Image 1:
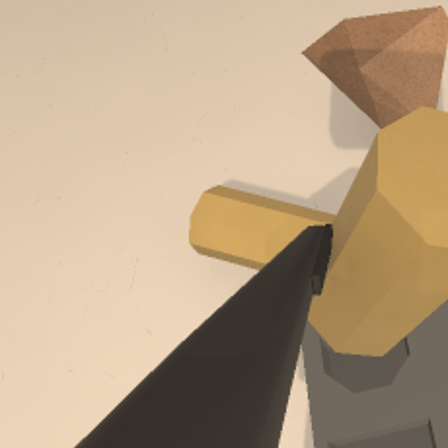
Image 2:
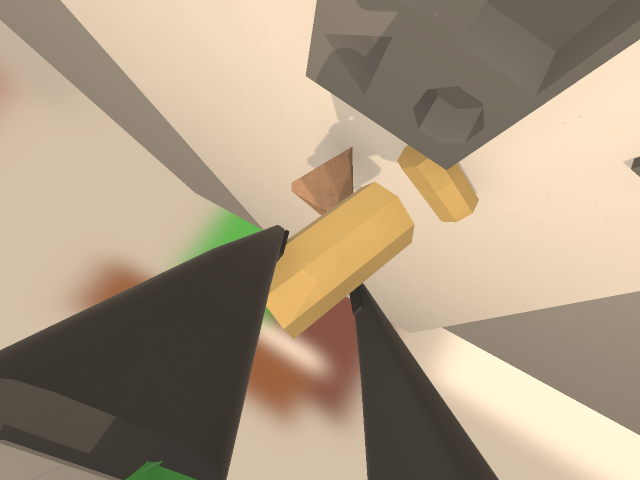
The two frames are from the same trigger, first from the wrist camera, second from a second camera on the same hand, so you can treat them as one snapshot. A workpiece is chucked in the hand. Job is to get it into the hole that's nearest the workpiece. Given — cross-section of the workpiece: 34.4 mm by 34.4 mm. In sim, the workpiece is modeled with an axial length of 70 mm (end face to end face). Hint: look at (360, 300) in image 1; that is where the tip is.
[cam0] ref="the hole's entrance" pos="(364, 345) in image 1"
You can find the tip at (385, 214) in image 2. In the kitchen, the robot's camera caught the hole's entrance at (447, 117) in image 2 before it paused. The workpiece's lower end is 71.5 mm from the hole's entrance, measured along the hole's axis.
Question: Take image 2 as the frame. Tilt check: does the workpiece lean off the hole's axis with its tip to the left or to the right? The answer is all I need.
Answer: right

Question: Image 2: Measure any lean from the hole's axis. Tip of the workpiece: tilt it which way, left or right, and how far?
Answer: 21° to the left

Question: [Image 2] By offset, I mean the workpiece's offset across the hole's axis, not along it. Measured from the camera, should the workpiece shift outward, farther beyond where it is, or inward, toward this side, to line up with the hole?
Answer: Outward

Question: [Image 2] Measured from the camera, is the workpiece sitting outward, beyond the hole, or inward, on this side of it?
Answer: Inward

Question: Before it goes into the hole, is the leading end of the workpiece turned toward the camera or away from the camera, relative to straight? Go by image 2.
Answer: away

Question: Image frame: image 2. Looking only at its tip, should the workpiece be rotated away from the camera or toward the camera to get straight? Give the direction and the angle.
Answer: Toward the camera, 5°

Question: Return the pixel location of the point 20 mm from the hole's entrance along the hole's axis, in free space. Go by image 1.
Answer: (360, 334)

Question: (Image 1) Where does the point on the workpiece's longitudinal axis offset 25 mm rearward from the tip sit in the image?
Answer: (386, 267)

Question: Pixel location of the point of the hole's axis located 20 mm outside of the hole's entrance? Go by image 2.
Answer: (432, 144)

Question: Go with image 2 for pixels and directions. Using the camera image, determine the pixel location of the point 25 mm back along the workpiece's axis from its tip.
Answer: (347, 243)

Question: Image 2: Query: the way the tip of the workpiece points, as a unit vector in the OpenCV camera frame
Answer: [0.78, -0.58, 0.23]

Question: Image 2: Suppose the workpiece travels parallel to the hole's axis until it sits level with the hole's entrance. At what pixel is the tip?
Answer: (444, 110)

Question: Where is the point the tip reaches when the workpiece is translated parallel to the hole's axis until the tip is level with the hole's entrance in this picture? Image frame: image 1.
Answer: (374, 349)

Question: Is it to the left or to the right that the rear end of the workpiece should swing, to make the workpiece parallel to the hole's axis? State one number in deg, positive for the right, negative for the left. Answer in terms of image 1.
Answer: -21

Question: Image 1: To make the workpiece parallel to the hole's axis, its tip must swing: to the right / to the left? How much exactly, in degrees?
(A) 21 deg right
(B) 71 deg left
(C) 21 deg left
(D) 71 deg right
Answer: A
